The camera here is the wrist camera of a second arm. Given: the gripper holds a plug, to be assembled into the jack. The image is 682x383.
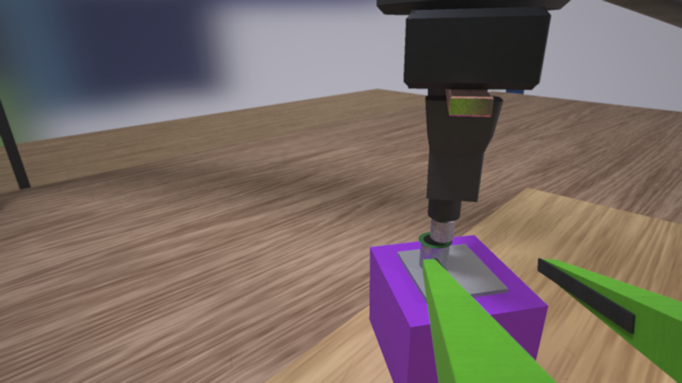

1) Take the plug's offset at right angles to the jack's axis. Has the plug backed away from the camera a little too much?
No

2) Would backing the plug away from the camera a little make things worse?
No
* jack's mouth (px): [435, 239]
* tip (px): [441, 239]
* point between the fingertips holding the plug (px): [450, 188]
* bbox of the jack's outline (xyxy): [423, 234, 447, 245]
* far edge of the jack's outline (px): [435, 234]
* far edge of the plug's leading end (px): [441, 235]
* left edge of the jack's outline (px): [423, 238]
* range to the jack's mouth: 21.1 cm
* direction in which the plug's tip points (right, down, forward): [0.02, 0.92, 0.38]
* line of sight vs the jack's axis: 61.0°
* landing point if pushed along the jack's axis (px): [441, 243]
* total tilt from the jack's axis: 0.0°
